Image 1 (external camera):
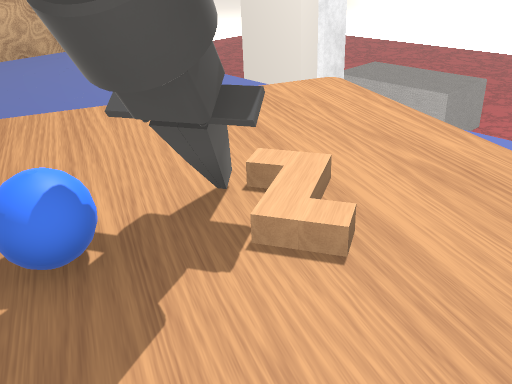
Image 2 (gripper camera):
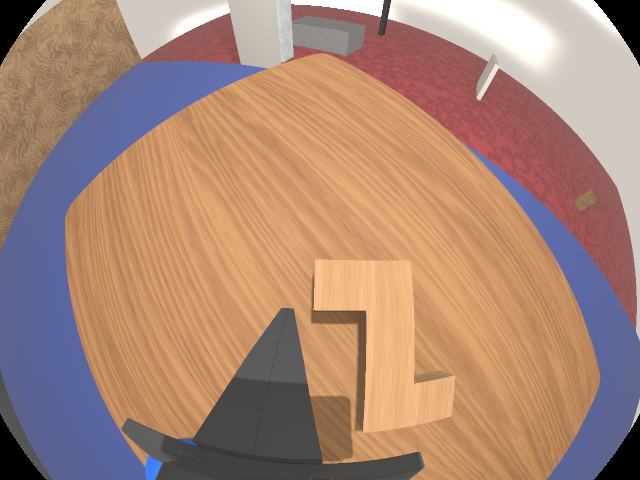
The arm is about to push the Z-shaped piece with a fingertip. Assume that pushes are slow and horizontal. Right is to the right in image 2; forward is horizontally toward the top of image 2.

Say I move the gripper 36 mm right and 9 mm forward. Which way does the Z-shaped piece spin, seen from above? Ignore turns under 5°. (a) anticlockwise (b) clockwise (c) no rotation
b
